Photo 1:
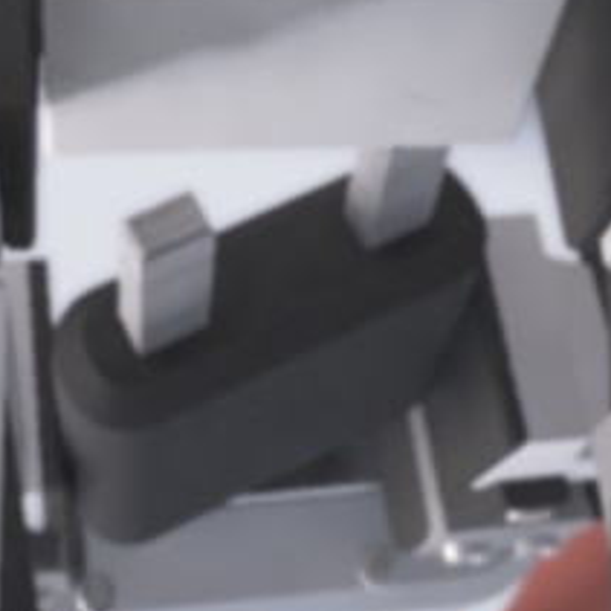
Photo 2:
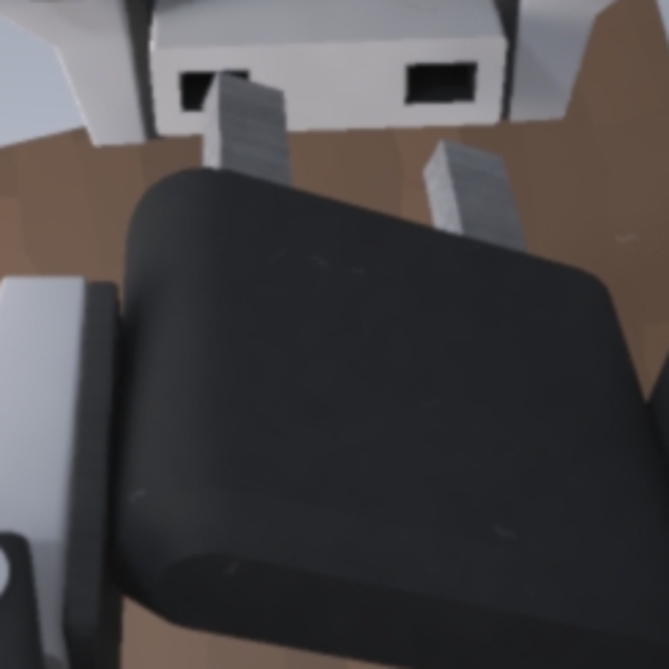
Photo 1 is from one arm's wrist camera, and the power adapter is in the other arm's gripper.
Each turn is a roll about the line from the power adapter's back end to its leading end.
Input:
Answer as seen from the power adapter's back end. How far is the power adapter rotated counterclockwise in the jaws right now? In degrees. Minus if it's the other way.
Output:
-19.4

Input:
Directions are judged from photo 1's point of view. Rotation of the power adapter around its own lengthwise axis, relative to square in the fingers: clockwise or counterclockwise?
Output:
counterclockwise

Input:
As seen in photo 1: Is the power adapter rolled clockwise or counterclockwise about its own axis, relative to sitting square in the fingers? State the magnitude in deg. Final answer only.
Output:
counterclockwise, 19.4°
